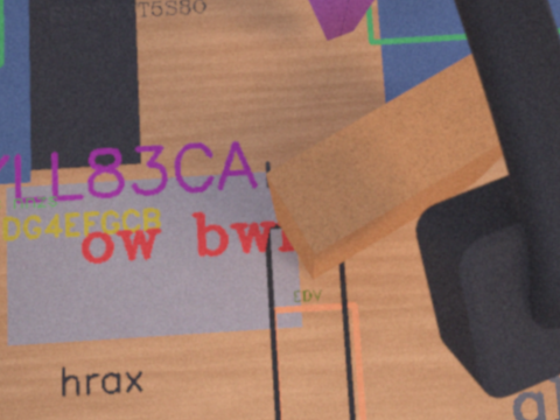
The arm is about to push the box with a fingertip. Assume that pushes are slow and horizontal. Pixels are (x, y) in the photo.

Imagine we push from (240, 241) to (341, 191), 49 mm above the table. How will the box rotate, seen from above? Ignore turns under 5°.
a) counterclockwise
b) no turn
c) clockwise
b
